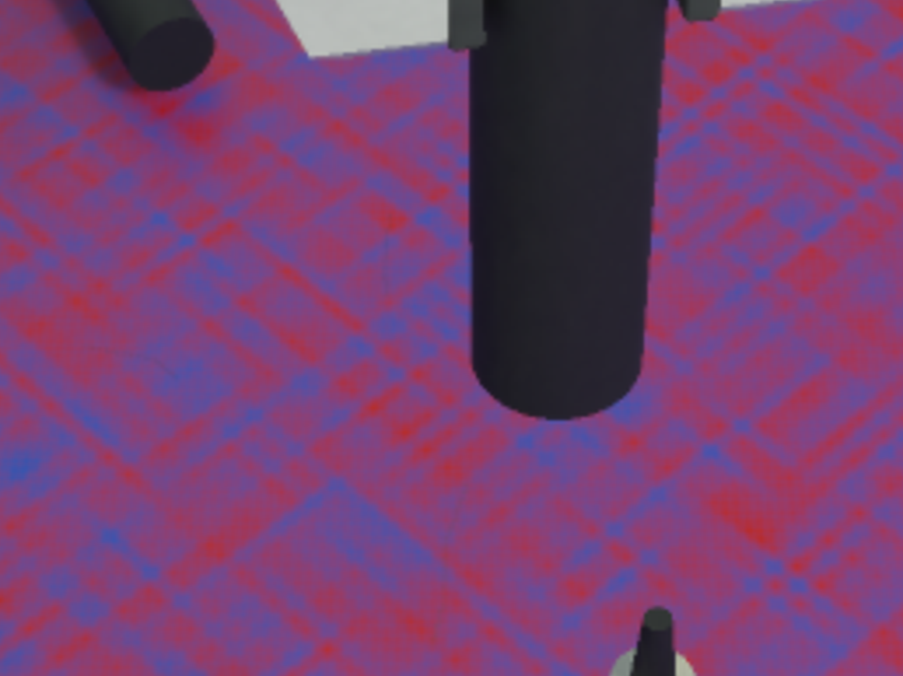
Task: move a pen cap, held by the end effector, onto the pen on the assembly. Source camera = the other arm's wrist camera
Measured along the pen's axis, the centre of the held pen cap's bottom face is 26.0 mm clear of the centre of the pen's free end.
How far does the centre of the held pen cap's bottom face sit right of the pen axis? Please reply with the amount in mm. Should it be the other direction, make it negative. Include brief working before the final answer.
Leading end at [556, 357], pen at [657, 618]
Gap along the axis ≈ 26.0 mm
Pushed straight on, it lands at [549, 605]
Its miss has a component of 108.9 px left
Scale that way ≈ 14.68 px/mm
Offset = 108.9 / 14.68 = 7.4 mm
So: -7.4
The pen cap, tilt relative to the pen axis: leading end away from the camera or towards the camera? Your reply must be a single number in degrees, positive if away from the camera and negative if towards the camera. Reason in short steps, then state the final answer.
If it were straight, the pen cap would be seen about 41° from end-on
It's seen about 42° from end-on
Its tail end leans 42 - 41 = 1° away from the camera, so its leading end points towards the camera
So: -1
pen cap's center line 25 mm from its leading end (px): [567, 45]
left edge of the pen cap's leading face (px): [470, 352]
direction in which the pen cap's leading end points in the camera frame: [0.00, 0.66, 0.76]
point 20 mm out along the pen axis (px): [673, 434]
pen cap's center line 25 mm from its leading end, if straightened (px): [565, 53]
